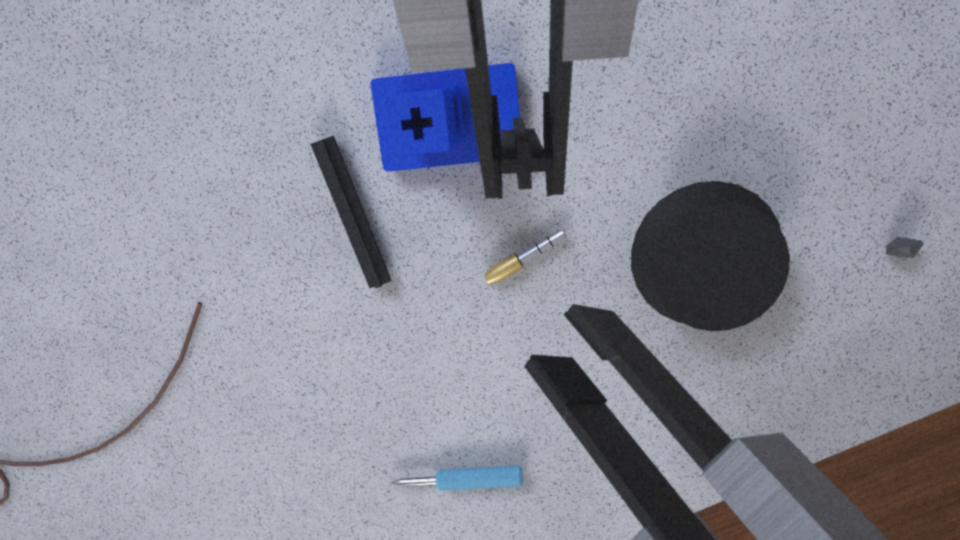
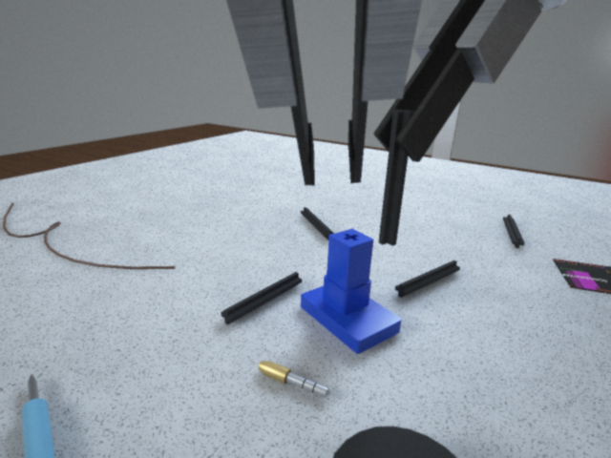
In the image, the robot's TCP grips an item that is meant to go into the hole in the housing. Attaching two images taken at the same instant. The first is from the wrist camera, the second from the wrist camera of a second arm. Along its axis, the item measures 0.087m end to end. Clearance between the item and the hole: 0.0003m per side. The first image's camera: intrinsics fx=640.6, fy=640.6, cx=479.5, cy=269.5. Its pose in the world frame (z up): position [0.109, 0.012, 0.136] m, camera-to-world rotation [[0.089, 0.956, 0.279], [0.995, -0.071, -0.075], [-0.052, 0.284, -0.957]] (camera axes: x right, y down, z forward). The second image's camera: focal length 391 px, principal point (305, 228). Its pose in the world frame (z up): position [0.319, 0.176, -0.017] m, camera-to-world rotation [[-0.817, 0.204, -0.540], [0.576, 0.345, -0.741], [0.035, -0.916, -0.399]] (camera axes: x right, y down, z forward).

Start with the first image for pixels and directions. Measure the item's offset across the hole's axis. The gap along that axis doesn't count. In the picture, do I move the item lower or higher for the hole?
Move it higher in the picture.
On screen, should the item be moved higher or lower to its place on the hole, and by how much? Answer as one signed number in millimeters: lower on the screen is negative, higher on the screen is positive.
+2.9 mm
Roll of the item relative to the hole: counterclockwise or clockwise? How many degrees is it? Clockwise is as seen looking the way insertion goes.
clockwise, 3°
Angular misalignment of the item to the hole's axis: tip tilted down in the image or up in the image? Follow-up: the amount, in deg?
up, 1°
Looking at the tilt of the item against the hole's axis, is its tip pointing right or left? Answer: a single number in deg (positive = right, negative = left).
-1
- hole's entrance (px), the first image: (416, 123)
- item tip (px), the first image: (518, 134)
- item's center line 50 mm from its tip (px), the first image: (521, 149)
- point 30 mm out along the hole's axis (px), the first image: (405, 128)
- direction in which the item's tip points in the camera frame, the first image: [0.04, -0.30, 0.95]
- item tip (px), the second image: (387, 241)
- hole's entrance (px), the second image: (351, 237)
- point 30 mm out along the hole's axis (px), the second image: (354, 201)
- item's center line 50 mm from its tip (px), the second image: (396, 171)
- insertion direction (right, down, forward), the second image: [-0.03, 0.92, 0.40]
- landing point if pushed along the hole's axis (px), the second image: (384, 261)
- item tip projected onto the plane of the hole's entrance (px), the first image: (517, 131)
